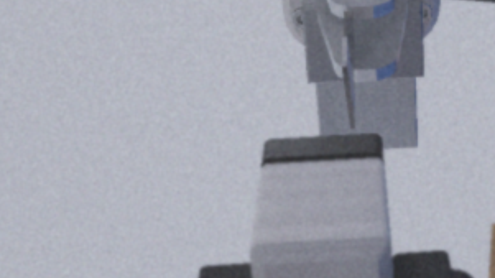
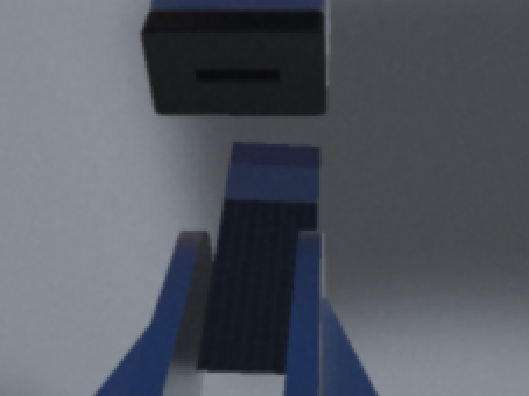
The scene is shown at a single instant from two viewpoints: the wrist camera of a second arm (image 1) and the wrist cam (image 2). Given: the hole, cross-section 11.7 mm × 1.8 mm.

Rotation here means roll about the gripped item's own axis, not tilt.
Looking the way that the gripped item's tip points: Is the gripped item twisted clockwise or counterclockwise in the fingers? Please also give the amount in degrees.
Clockwise, 4 degrees
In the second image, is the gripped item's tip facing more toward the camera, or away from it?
Away
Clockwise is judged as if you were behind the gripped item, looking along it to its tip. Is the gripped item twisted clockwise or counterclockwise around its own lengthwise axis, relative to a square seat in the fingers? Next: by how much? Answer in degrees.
Clockwise, 4 degrees
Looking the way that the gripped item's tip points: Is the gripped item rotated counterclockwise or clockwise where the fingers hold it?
Clockwise
